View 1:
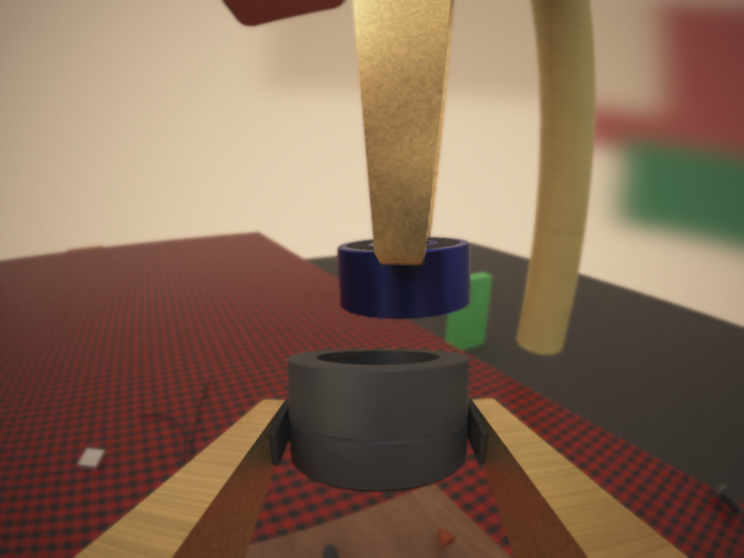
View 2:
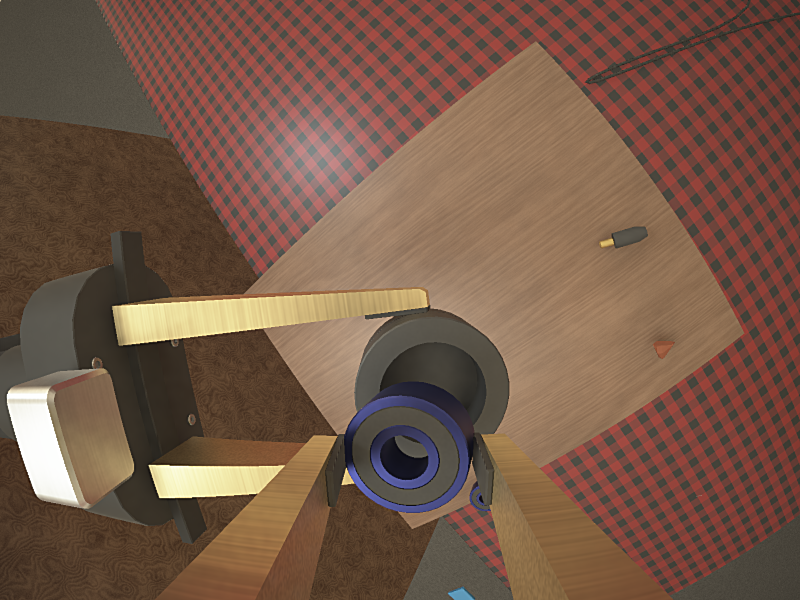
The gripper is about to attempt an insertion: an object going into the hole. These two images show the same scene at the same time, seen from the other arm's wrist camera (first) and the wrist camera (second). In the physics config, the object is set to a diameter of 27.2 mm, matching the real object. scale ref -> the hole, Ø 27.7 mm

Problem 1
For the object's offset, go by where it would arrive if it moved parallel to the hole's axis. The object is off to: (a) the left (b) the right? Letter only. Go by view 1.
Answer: b
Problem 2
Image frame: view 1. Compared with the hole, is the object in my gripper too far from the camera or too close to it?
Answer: It's too close to the camera.
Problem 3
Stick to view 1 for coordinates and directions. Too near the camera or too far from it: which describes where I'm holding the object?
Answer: Too near the camera.
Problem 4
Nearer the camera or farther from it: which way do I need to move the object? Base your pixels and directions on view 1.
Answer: Farther from it.
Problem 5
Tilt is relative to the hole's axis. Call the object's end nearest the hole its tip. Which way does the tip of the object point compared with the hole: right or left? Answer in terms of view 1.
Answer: Right
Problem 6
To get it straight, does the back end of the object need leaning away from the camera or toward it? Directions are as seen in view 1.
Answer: Away from the camera
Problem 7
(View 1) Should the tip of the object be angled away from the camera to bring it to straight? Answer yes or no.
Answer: no
